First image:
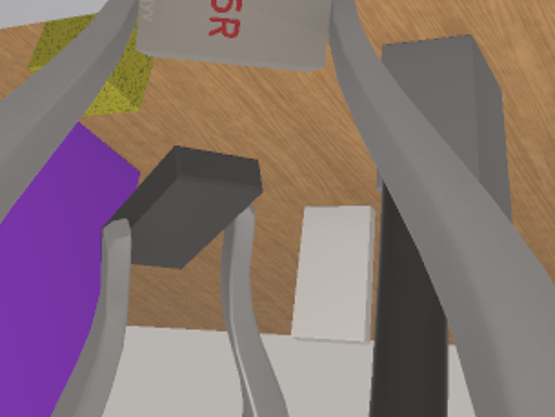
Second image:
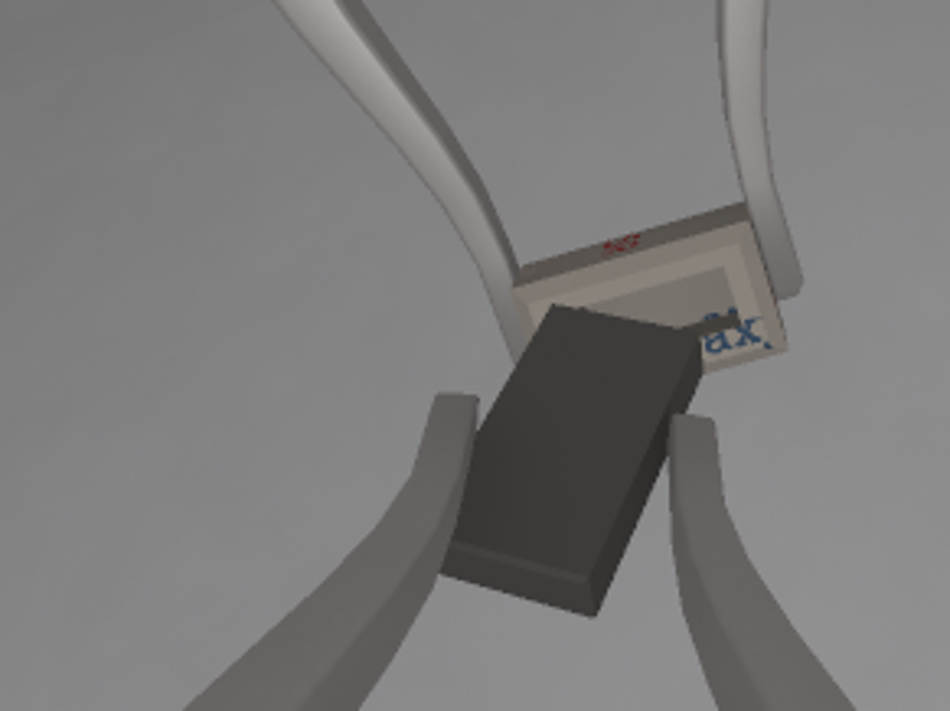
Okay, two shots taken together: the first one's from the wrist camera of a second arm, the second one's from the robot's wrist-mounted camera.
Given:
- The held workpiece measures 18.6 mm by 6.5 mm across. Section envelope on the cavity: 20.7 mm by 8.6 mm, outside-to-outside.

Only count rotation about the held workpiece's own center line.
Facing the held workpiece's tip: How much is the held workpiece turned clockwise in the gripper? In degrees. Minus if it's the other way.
+11
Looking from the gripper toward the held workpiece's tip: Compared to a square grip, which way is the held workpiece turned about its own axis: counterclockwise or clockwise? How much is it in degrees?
Counterclockwise, 11°
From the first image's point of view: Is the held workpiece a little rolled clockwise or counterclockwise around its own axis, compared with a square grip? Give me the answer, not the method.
Clockwise
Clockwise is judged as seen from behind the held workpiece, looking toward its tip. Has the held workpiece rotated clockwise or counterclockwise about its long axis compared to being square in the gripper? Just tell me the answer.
Counterclockwise
